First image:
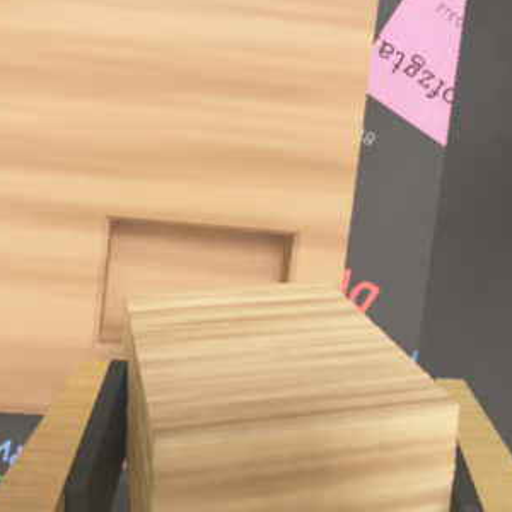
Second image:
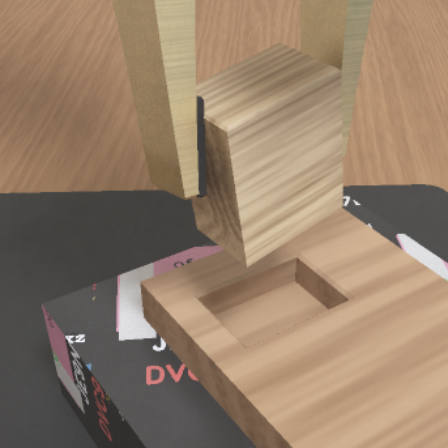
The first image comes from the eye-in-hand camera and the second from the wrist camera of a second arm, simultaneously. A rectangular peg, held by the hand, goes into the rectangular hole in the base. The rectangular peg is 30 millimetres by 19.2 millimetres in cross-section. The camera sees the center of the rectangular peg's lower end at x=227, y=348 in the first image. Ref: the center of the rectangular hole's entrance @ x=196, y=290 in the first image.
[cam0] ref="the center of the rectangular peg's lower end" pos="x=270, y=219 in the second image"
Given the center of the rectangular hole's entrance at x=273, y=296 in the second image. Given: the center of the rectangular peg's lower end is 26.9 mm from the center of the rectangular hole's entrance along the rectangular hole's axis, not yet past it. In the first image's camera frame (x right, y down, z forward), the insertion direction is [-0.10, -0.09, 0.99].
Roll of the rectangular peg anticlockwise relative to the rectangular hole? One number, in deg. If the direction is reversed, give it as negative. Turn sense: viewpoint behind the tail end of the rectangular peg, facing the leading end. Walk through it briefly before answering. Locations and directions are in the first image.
Across its leading end, its midline runs from x=126, y=356 to x=319, y=341
Matched to the rectangular hole, that would run from x=126, y=349 to x=319, y=347
So it's rolled about 4° anticlockwise
Answer: 4
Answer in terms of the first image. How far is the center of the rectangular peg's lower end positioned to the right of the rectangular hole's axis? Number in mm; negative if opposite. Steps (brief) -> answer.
Leading end at x=227, y=348, rectangular hole at x=196, y=290
Gap along the axis ≈ 26.9 mm
Pushed straight in, it lands at x=218, y=282
Its miss has a component of 22.1 px to the right
Scale that way ≈ 5.43 px/mm
Offset = 22.1 / 5.43 = 4.1 mm
Answer: 4.1
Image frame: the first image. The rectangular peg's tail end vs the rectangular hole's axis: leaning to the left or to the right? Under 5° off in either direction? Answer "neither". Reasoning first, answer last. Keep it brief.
Leading end at x=227, y=348
30 mm back along its center line: x=292, y=480
If it were straight, that would be at x=245, y=483
The difference has a component of 48.0 px to the right
At about 9.87 px/mm, that's 48.0 / 9.87 = 4.9 mm
Its tail end leans asin(4.9 / 30) = 9° that way, so its leading end points to the left
Answer: Right
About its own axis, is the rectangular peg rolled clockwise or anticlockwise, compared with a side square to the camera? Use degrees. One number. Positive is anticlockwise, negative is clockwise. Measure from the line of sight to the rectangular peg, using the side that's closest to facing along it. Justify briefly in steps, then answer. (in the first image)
Across its leading end, its midline runs from x=126, y=356 to x=319, y=341
Square to the camera, that would run from x=136, y=400 to x=312, y=299
So it's rolled about 27° clockwise
Answer: -27
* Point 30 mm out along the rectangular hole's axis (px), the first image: x=200, y=369
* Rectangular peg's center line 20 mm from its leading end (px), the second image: x=262, y=149
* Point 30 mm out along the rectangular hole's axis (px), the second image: x=279, y=200
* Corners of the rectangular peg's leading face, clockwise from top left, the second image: x=201, y=230, x=290, y=178, x=339, y=208, x=247, y=266
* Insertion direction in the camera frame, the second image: [-0.02, 0.75, 0.66]
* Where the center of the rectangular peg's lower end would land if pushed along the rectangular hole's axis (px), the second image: x=266, y=304
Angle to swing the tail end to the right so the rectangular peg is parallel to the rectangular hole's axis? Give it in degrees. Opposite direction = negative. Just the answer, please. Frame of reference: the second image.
7
